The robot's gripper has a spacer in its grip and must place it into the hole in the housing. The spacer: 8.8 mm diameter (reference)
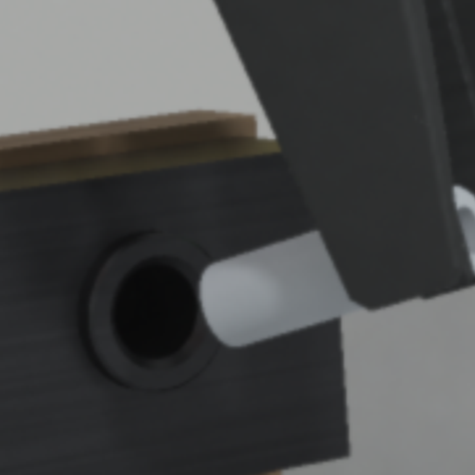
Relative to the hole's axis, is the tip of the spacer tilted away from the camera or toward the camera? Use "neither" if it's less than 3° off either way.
Toward
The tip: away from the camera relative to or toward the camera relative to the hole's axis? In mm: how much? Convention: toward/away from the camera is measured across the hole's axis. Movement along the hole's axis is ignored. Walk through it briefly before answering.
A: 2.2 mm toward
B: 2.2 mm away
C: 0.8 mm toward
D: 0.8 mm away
Tip at [226, 304], hole at [160, 312]
Gap along the axis ≈ 16.3 mm
Pushed straight in, it lands at [147, 289]
Its miss has a component of 17.7 px toward the camera
Scale that way ≈ 8.15 px/mm
Offset = 17.7 / 8.15 = 2.2 mm
Answer: A
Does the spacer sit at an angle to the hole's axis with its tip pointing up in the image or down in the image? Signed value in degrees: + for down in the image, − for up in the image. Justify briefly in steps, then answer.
Tip at [226, 304]
20 mm back along its center line: [389, 254]
If it were straight, that would be at [334, 325]
The difference has a component of 81.3 px up in the image
At about 10.3 px/mm, that's 81.3 / 10.3 = 7.9 mm
Its rear end leans asin(7.9 / 20) = 23° that way, so its tip points down in the image
Answer: 23
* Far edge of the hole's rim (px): [201, 320]
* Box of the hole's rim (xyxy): [118, 264, 202, 360]
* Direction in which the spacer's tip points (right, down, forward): [-0.78, 0.29, 0.56]
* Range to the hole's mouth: 35.8 cm
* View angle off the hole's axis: 31°
